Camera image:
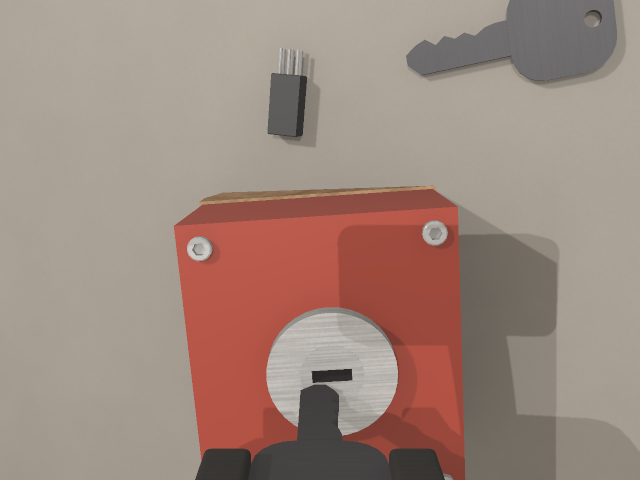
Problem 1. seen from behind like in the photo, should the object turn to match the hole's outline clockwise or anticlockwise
anticlockwise
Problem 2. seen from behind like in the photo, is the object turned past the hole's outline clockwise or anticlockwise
clockwise
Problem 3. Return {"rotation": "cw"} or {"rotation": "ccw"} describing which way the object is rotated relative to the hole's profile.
{"rotation": "cw"}
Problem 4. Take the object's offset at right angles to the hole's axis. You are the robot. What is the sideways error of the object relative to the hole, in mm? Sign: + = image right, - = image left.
-3 mm
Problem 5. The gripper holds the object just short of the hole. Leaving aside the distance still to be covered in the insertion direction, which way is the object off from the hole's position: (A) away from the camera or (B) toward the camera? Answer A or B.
A
